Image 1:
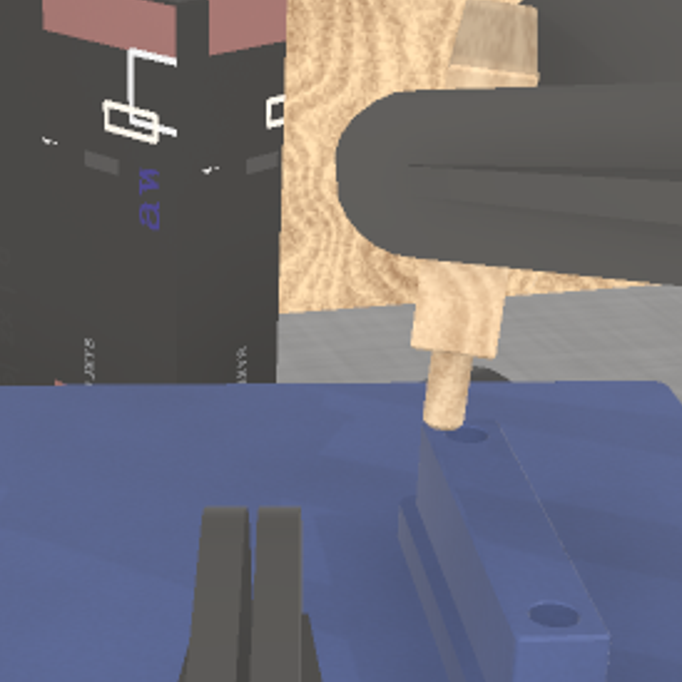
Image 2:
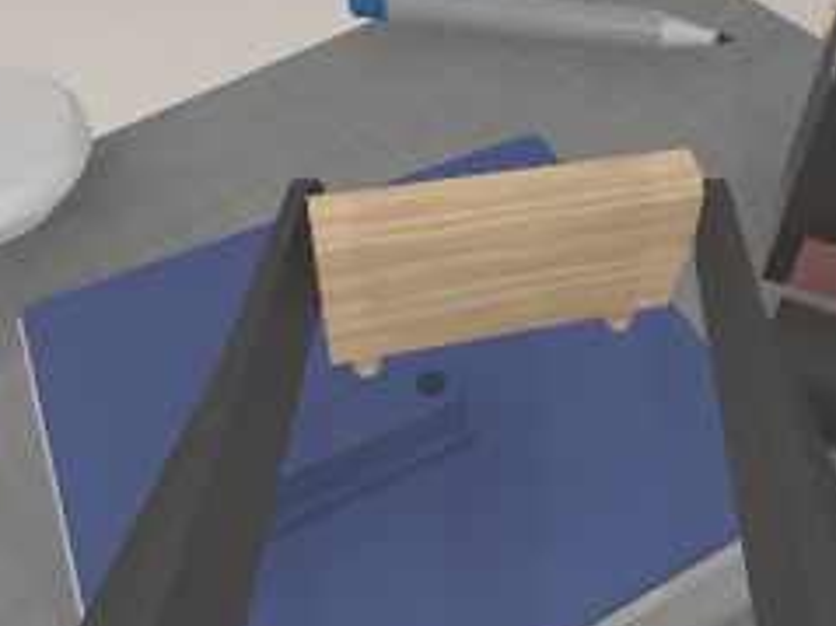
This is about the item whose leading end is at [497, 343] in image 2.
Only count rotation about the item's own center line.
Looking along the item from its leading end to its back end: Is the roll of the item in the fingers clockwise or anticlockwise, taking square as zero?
clockwise
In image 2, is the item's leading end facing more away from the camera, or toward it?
away
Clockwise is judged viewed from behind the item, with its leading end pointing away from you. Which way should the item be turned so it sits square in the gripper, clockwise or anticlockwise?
clockwise
